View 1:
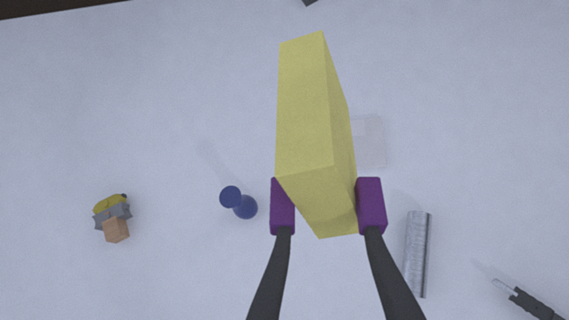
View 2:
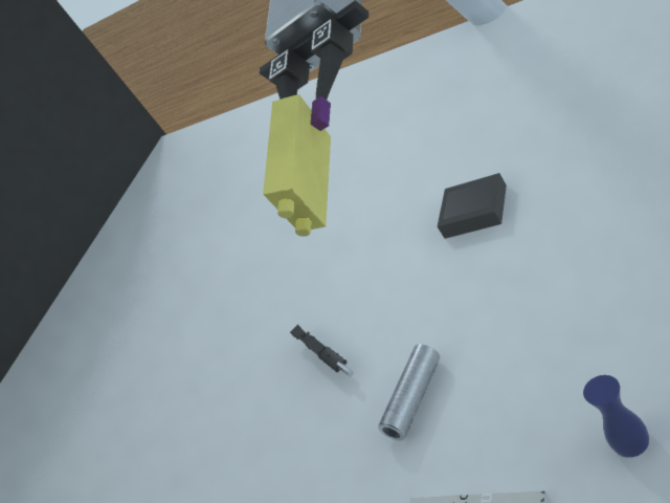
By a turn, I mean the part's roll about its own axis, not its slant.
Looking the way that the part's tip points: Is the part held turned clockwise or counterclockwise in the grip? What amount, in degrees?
Counterclockwise, 20°

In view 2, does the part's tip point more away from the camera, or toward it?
Toward
